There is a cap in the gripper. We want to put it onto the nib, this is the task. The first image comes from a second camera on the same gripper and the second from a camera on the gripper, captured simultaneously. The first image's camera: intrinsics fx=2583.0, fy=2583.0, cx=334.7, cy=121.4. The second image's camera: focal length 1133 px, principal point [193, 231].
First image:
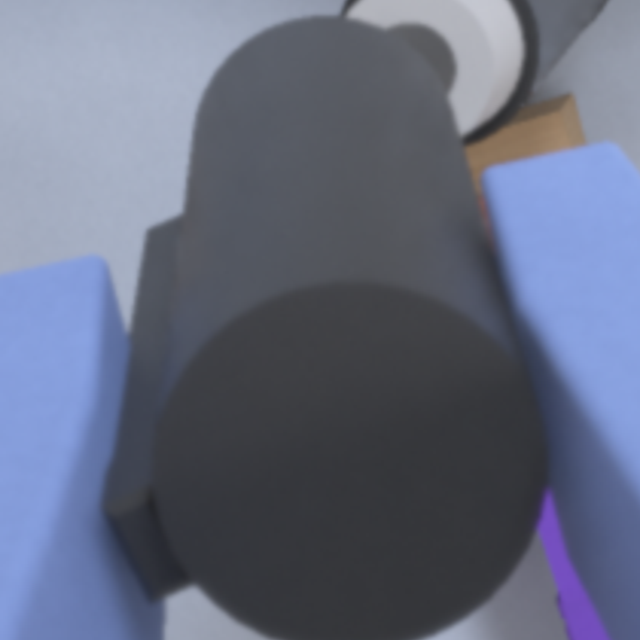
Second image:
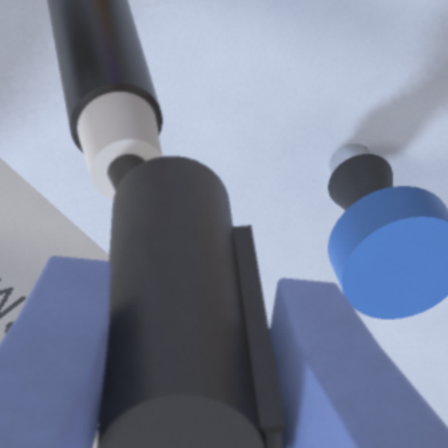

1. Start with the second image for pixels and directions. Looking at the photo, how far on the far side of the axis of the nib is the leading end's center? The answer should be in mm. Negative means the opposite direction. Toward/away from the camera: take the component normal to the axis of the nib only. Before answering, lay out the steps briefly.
Leading end at [171, 208], nib at [135, 203]
Gap along the axis ≈ 4.7 mm
Pushed straight on, it lands at [166, 189]
Its miss has a component of 6.1 px nearer to the camera
Scale that way ≈ 5.52 px/mm
Offset = 6.1 / 5.52 = 1.1 mm
Answer: -1.1
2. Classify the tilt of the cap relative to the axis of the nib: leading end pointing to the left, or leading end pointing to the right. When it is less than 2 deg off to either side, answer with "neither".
Right
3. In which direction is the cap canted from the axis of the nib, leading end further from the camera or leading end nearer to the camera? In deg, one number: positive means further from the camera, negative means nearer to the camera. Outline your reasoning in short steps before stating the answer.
If it were straight, the cap would be seen about 38° from end-on
It's seen about 27° from end-on
Its tail end leans 38 - 27 = 11° nearer to the camera, so its leading end points further from the camera
Answer: 11
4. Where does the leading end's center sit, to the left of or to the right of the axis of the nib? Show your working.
Leading end at [171, 208], nib at [135, 203]
Gap along the axis ≈ 4.7 mm
Pushed straight on, it lands at [166, 189]
Its miss has a component of 33.1 px to the right
Scale that way ≈ 6.89 px/mm
Offset = 33.1 / 6.89 = 4.8 mm
Answer: Right
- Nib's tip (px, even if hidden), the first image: [391, 83]
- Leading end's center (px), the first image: [324, 144]
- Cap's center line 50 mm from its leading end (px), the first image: [347, 424]
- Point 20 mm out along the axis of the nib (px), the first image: [339, 124]
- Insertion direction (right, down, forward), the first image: [0.17, -0.13, 0.98]
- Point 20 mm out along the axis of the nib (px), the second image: [156, 292]
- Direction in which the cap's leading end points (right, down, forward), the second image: [-0.03, -0.47, 0.88]
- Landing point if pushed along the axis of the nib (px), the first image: [337, 134]
